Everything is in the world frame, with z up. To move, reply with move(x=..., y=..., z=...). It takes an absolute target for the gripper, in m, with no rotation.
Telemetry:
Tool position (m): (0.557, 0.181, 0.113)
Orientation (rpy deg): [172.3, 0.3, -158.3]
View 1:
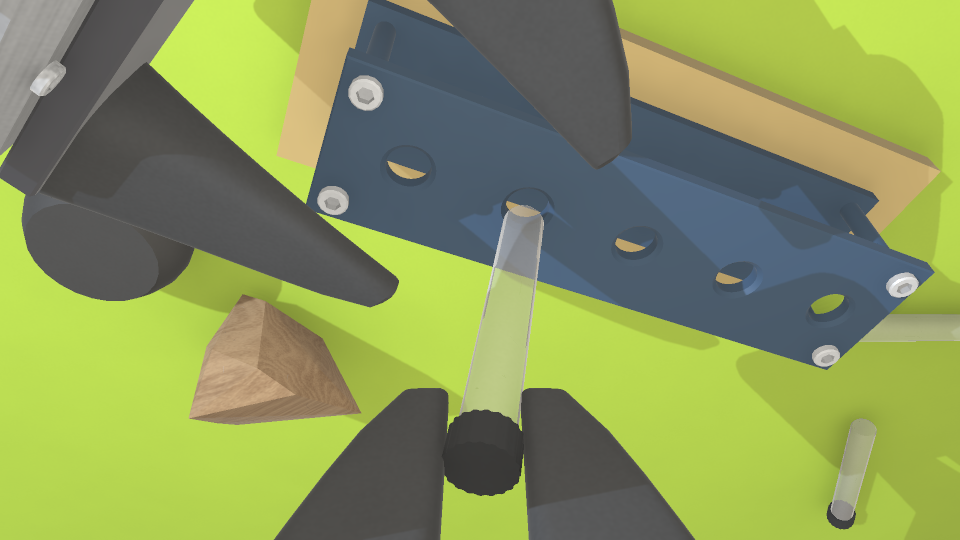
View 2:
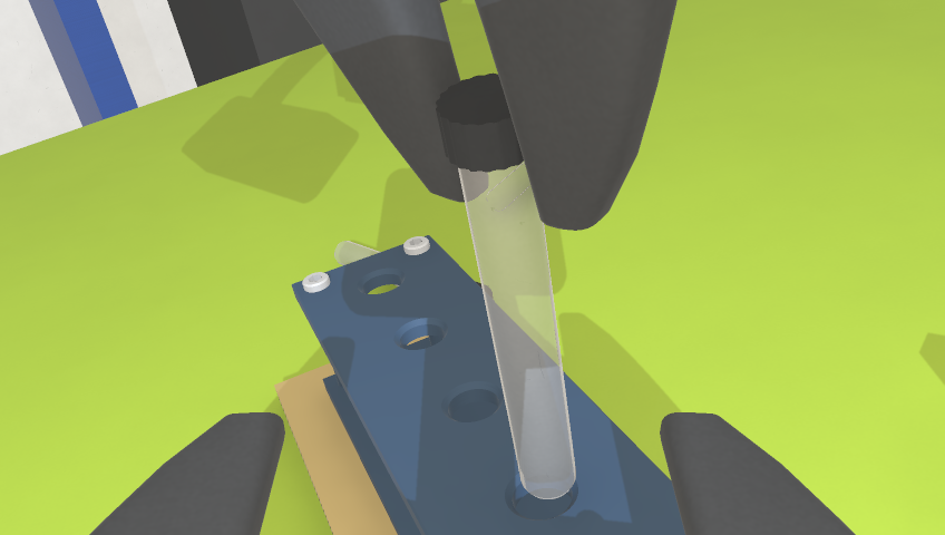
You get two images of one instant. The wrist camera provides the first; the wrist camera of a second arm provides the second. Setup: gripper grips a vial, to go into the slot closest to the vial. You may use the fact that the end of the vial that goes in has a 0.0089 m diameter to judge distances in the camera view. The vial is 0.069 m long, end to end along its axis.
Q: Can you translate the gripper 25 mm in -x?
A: move(x=0.532, y=0.181, z=0.113)
